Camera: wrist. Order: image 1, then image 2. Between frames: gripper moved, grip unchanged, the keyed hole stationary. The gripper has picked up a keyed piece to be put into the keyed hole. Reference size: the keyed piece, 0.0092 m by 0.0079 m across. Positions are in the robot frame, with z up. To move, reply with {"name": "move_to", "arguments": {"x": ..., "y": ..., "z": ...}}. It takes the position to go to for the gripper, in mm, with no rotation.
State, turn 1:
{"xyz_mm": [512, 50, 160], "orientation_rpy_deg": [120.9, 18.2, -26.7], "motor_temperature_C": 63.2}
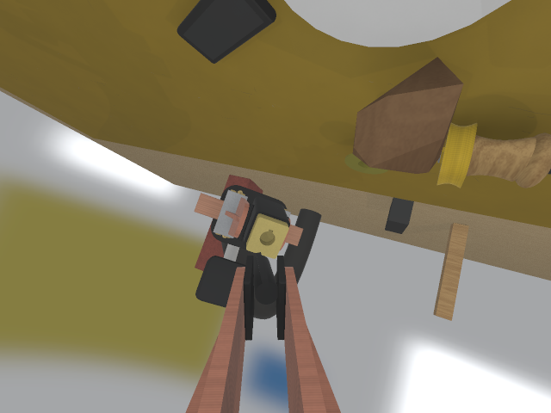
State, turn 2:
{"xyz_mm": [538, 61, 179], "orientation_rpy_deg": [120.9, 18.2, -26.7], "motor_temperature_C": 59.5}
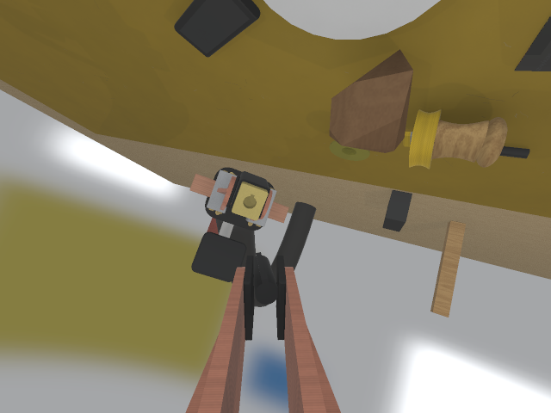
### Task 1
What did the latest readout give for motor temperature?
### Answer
59.5 C
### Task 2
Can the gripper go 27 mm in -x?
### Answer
{"name": "move_to", "arguments": {"x": 511, "y": 61, "z": 179}}
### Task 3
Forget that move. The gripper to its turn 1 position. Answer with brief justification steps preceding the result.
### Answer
Now at [538, 61, 179]
Move by [-26, -11, -19]
x: 538 - 26 = 512
y: 61 - 11 = 50
z: 179 - 19 = 160
=> {"name": "move_to", "arguments": {"x": 512, "y": 50, "z": 160}}
